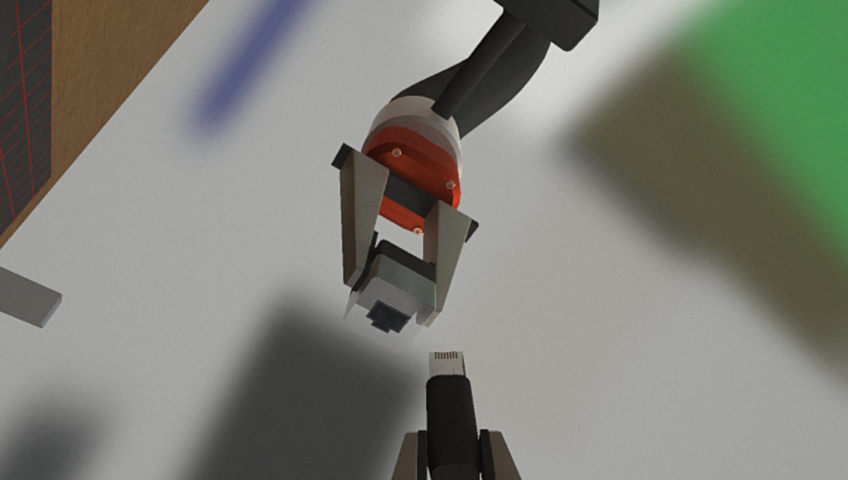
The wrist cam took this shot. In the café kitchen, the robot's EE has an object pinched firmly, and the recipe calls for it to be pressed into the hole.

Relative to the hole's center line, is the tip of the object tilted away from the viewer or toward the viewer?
Away

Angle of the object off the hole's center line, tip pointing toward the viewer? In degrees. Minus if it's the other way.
-4

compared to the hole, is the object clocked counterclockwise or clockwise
counterclockwise

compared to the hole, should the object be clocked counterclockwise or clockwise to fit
clockwise

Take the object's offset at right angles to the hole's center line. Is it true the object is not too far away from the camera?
No

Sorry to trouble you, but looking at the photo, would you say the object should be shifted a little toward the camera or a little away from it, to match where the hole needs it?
toward

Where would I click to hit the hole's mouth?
(388, 316)

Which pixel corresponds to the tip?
(445, 359)

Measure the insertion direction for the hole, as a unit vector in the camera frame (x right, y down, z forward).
[0.02, -0.47, 0.88]

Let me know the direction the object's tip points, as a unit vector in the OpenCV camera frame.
[-0.01, -0.41, 0.91]

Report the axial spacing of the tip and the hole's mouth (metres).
0.0124

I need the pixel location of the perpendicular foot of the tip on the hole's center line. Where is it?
(385, 339)

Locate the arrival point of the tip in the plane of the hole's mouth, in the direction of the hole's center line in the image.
(445, 336)
